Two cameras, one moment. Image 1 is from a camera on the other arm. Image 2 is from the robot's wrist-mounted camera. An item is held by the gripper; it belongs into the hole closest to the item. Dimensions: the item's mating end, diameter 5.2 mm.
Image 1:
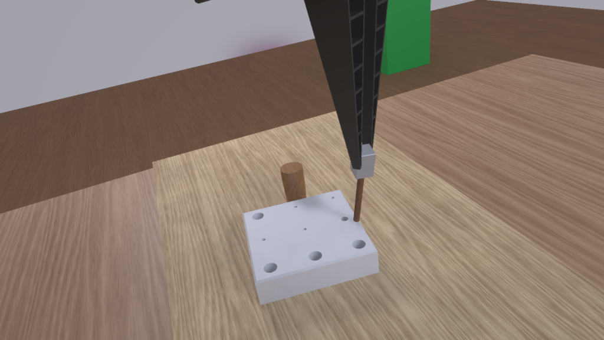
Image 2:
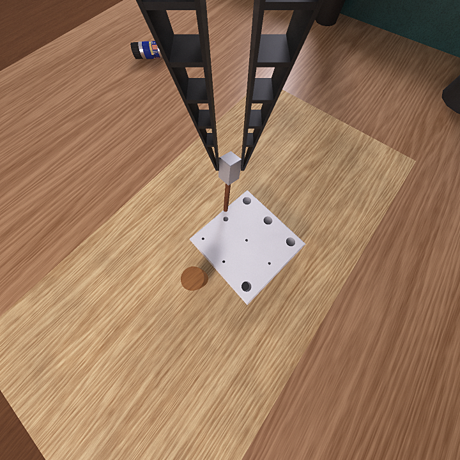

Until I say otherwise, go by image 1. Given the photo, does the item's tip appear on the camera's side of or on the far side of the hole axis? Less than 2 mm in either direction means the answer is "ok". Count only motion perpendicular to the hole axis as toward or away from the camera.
camera's side
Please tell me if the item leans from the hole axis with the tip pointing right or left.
left
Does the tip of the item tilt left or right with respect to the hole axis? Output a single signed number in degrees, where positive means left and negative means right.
8
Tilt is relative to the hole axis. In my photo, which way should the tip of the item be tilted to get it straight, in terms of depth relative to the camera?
Toward the camera
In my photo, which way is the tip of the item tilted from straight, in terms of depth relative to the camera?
Away from the camera
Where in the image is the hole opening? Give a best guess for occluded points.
[344, 218]
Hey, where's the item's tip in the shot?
[356, 219]
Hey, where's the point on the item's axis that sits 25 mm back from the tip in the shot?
[358, 197]
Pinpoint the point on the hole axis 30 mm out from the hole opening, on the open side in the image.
[341, 189]
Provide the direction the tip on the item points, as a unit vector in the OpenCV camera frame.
[0.01, 0.78, 0.63]
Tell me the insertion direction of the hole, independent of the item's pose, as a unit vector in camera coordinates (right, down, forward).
[0.14, 0.86, 0.49]
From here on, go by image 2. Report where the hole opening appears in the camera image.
[225, 219]
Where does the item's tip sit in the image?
[225, 210]
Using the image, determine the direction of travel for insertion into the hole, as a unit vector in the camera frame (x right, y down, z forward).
[0.00, 0.30, 0.96]
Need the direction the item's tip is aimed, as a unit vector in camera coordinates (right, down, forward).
[-0.08, 0.47, 0.88]
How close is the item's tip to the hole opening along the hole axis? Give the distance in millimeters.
1.6 mm
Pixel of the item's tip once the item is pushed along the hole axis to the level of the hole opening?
[225, 210]
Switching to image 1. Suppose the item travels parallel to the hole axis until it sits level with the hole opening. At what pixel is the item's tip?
[356, 221]
